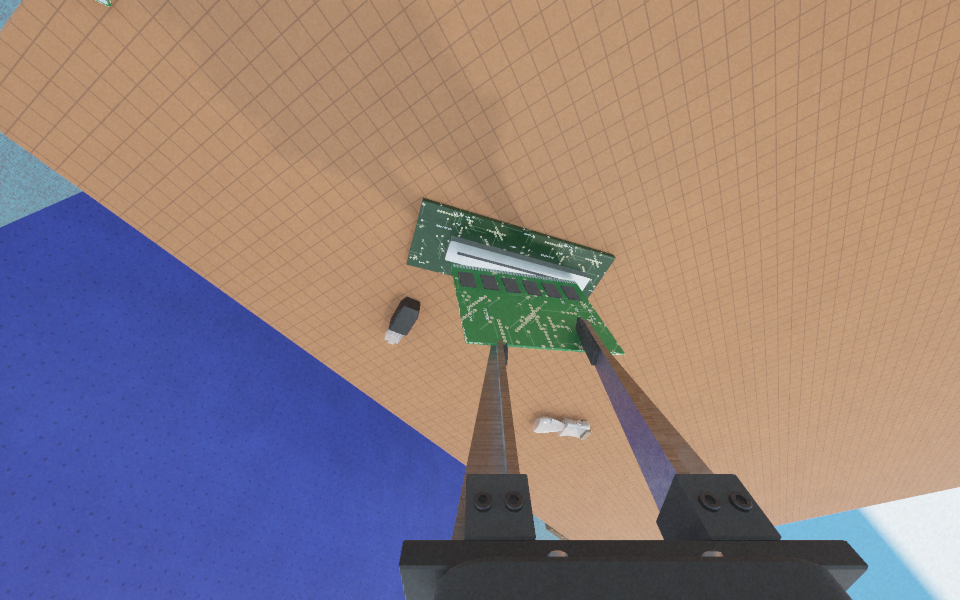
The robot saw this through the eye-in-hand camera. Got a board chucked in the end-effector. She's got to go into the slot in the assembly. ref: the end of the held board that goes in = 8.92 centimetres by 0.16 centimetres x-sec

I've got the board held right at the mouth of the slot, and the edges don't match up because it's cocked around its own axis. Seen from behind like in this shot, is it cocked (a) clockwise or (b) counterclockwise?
b
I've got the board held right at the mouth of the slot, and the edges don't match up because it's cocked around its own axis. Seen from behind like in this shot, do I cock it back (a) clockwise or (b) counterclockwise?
a
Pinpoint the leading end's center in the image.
[516, 273]
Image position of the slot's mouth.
[520, 269]
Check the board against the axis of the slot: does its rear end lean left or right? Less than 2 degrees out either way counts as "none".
Right
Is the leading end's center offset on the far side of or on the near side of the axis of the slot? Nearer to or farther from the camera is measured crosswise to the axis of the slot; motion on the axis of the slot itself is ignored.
Near side
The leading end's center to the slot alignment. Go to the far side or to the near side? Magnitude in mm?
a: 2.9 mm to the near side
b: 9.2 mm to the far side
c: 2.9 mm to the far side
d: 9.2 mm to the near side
c
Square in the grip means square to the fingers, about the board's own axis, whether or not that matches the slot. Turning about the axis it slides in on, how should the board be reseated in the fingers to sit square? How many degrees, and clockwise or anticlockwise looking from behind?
15.1 degrees anticlockwise
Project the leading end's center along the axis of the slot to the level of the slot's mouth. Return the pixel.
[514, 267]
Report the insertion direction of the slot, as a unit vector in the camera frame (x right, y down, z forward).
[-0.05, -0.62, 0.78]
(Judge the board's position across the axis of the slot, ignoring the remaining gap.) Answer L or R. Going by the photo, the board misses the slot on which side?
L
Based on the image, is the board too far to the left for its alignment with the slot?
Yes
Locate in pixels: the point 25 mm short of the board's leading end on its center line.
[526, 296]
